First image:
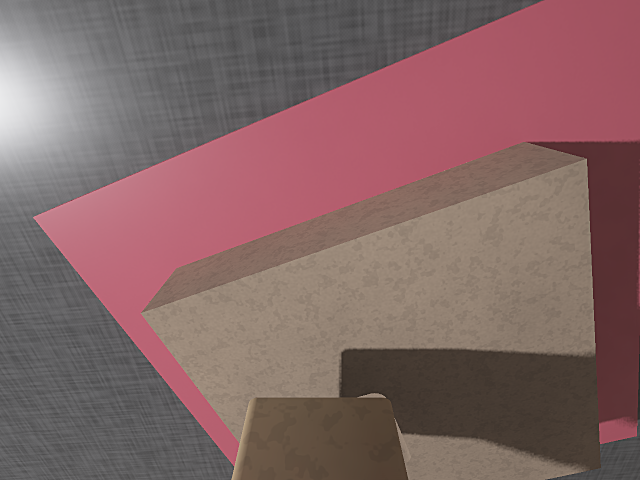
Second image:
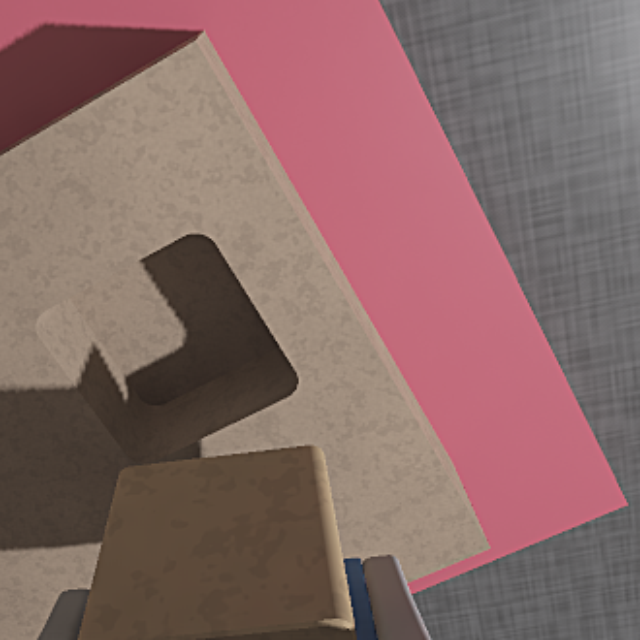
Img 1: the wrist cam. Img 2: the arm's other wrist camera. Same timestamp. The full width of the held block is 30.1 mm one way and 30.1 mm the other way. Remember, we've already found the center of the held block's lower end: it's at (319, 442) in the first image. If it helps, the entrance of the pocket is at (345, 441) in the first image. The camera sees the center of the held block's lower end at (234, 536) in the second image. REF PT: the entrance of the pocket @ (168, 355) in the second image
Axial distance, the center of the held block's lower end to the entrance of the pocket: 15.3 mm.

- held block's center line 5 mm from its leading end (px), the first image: (319, 465)
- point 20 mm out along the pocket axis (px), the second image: (152, 437)
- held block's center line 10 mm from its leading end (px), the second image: (233, 597)
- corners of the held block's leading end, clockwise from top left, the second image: (116, 466), (322, 441), (344, 602), (154, 622)
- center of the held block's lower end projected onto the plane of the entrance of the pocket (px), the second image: (235, 463)
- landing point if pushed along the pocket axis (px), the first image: (319, 387)

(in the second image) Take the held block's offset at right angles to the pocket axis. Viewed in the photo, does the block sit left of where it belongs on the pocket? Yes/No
No

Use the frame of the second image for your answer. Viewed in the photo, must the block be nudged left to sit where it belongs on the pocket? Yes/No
Yes

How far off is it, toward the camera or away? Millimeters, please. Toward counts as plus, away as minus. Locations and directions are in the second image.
-20 mm

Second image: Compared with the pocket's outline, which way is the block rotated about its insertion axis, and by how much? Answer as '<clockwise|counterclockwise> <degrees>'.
clockwise 21

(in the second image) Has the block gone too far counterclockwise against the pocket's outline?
No

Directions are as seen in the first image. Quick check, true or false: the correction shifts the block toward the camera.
False

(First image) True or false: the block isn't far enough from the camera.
True
